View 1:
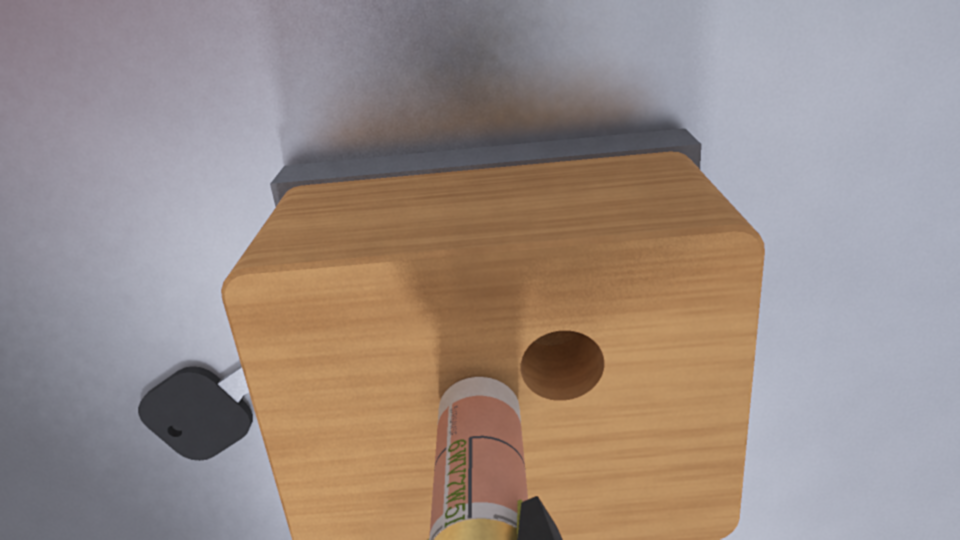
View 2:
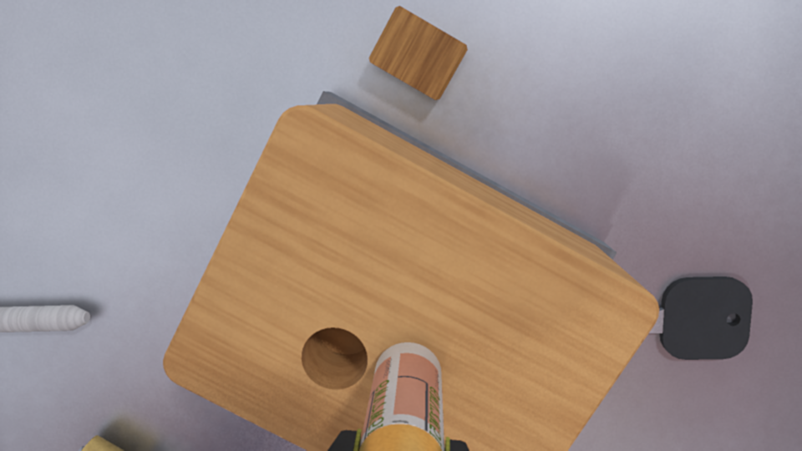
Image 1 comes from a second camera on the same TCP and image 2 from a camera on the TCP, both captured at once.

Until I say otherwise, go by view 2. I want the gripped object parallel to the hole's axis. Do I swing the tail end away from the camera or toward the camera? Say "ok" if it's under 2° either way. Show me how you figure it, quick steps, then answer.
If it were straight, the gripped object would be seen about 26° from end-on
It's seen about 26° from end-on
Its tail end leans 26 - 26 = 0°
Answer: ok
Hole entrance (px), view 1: (562, 366)
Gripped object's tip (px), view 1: (479, 409)
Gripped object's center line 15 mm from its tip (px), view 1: (479, 467)
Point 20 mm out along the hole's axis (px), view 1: (577, 441)
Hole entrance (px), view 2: (334, 358)
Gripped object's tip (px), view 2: (408, 372)
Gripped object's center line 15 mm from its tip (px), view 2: (405, 408)
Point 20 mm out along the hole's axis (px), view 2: (317, 405)
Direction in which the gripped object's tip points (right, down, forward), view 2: [0.05, -0.21, 0.98]
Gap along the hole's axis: 2.1 mm
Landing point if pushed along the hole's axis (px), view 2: (408, 368)
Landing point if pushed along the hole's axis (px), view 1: (479, 402)

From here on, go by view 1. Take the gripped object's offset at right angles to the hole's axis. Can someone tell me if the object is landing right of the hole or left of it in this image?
It's landing left of it.

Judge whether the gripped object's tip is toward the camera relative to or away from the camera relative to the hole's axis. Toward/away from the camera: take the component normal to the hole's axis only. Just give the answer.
Away

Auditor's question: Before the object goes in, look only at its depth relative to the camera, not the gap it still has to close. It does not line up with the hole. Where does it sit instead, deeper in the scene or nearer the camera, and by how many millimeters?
Deeper in the scene, 6.0 mm
